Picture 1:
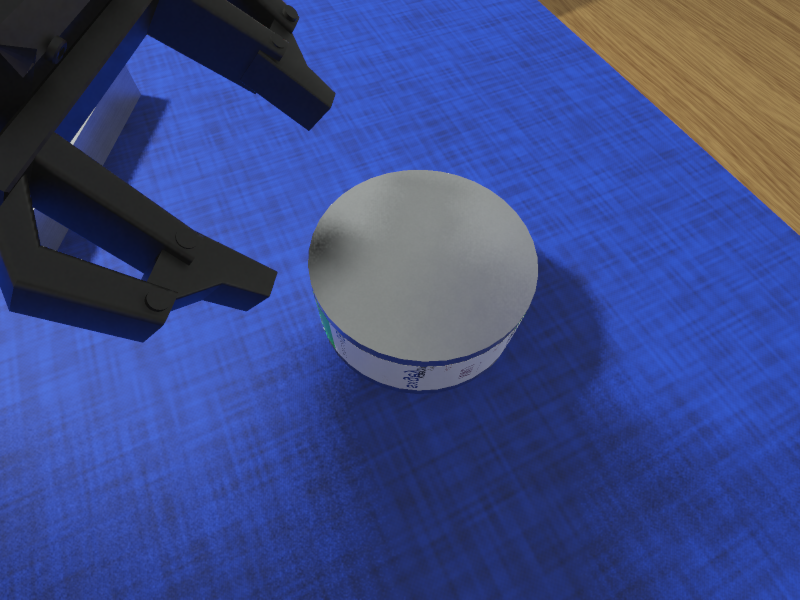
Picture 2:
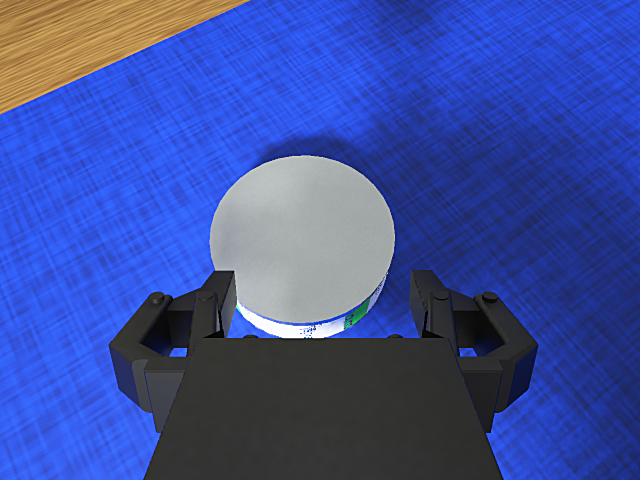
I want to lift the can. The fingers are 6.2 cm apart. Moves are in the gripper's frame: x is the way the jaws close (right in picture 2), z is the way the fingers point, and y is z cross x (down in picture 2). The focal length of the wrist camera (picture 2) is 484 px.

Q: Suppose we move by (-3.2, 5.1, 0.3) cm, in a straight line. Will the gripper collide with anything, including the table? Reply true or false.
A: false

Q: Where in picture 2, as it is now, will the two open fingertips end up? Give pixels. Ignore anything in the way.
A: (168, 392) and (320, 392)

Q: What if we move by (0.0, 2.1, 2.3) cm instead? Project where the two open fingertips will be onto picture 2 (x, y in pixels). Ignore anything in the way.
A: (248, 304) and (397, 304)

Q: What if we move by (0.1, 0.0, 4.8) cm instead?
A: (254, 231) and (393, 231)

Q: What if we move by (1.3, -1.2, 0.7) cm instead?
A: (272, 247) and (444, 247)

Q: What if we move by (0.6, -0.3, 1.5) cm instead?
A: (256, 261) and (419, 261)
